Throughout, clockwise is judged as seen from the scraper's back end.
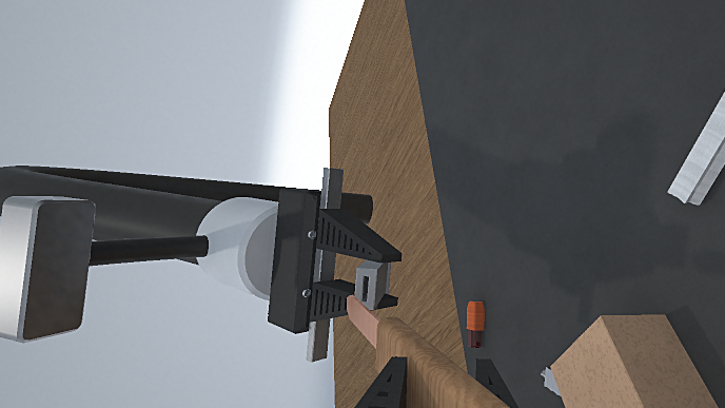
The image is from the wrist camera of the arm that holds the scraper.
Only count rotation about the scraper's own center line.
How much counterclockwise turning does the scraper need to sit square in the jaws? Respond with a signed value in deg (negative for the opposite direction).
0
